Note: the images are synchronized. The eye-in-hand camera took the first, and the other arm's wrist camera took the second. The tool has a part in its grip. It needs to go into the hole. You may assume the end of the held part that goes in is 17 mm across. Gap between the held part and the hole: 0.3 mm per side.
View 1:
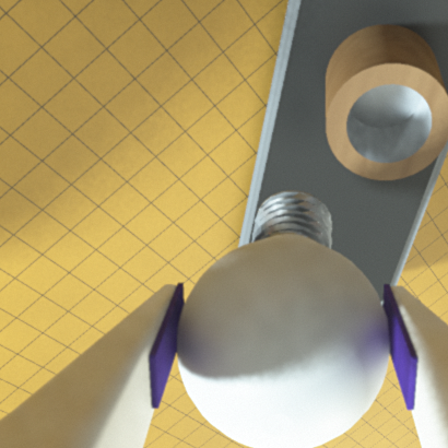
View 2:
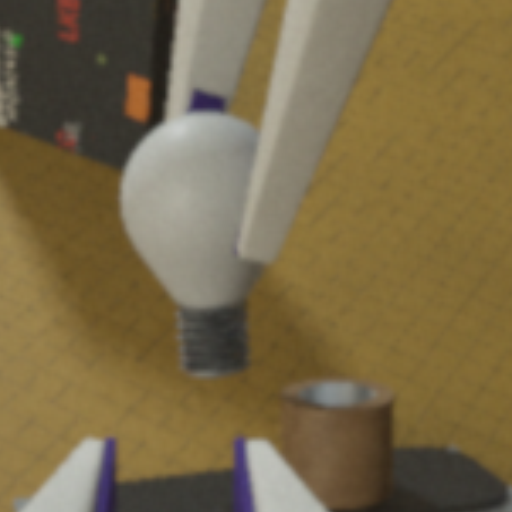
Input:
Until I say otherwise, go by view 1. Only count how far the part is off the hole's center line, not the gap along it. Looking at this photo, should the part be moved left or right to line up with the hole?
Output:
It should be moved right.

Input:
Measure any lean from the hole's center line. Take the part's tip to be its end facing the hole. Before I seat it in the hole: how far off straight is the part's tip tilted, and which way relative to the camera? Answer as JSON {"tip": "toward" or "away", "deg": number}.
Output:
{"tip": "toward", "deg": 2}

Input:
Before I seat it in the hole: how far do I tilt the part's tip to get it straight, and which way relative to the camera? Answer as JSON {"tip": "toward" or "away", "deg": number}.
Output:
{"tip": "away", "deg": 2}

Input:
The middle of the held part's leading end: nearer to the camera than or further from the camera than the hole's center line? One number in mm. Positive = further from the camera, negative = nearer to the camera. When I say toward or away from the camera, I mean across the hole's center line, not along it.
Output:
19

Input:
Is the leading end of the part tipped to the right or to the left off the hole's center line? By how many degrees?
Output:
right, 1°

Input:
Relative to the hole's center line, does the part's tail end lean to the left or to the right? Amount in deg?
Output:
left, 1°
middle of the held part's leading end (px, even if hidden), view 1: [293, 221]
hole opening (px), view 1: [388, 125]
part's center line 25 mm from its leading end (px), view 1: [287, 293]
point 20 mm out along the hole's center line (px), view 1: [396, 172]
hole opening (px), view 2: [336, 393]
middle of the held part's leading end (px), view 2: [216, 368]
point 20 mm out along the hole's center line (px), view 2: [337, 308]
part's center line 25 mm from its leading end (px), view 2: [209, 262]
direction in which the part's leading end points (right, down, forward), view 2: [0.07, 0.94, 0.33]
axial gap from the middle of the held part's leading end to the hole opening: 5 mm
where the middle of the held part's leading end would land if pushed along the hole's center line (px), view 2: [216, 387]
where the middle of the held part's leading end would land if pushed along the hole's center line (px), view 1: [294, 209]
